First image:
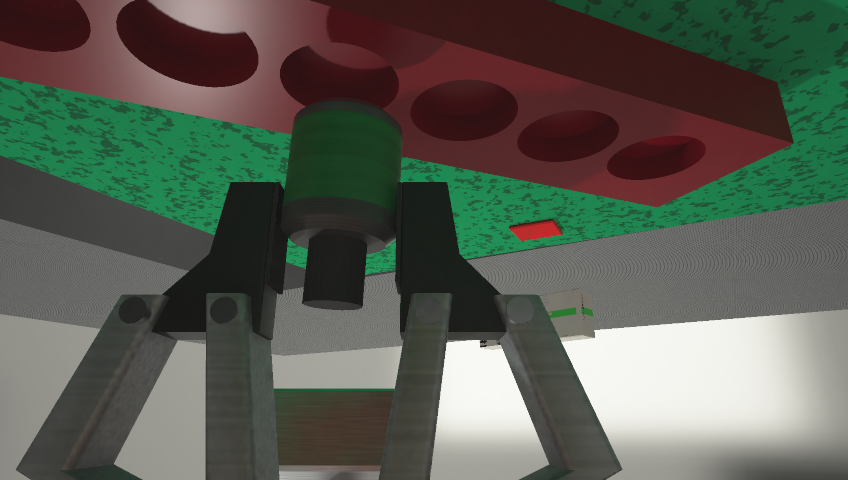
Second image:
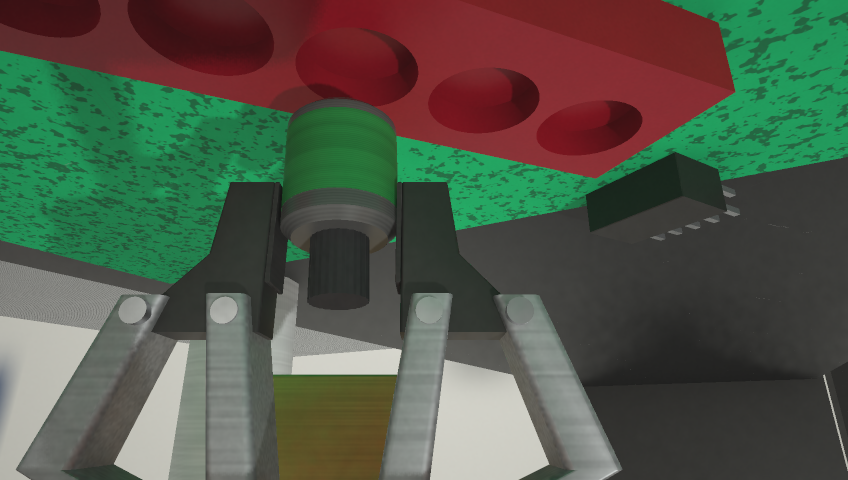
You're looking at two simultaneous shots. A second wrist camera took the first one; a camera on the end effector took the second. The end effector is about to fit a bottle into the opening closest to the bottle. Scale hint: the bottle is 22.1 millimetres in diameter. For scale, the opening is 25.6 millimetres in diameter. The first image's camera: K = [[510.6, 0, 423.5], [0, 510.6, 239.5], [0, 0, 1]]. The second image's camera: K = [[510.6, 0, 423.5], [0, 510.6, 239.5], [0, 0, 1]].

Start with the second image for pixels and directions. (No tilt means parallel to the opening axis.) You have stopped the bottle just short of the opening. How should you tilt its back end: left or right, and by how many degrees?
Left, 2°

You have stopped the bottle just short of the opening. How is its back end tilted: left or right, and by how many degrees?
Right, 2°

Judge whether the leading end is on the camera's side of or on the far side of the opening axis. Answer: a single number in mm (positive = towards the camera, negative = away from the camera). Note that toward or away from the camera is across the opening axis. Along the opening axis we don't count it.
-3

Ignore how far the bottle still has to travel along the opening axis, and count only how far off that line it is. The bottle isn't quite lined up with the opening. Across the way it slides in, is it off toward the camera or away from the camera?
away

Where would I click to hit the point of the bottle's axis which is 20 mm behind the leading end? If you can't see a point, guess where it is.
(340, 211)

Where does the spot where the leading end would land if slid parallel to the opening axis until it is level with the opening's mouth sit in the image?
(345, 79)

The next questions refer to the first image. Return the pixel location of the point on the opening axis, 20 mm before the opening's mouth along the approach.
(335, 165)

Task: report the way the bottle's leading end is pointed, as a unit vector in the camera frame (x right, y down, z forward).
[0.04, -0.96, 0.28]

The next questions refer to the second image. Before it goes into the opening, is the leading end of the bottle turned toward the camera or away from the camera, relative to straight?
away

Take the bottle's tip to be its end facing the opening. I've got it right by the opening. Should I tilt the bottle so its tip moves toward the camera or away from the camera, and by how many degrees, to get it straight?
Tip toward the camera, 3°

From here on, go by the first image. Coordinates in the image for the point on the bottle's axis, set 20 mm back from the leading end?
(341, 213)

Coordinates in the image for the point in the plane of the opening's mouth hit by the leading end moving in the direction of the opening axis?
(352, 75)

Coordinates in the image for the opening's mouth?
(340, 83)

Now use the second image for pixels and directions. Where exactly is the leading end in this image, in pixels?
(342, 125)

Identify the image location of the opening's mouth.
(357, 71)

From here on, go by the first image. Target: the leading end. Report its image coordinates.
(349, 121)

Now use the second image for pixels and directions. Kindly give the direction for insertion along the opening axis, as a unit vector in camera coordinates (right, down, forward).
[0.00, -0.94, 0.34]
